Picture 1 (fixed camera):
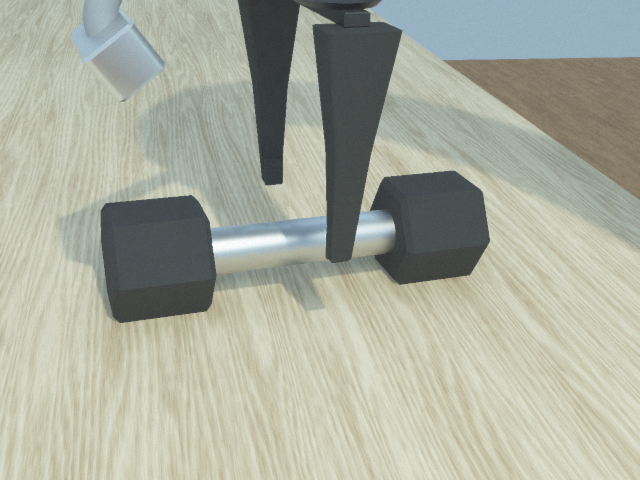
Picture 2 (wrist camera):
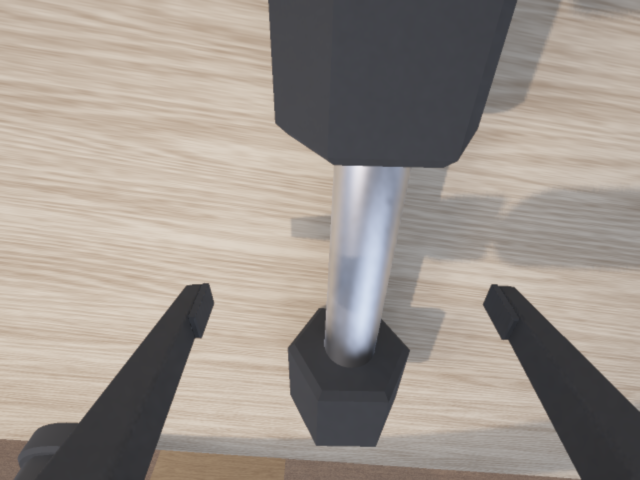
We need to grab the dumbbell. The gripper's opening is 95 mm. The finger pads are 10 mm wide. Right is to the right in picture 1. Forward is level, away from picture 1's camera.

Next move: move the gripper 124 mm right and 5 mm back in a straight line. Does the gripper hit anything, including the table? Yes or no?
Yes
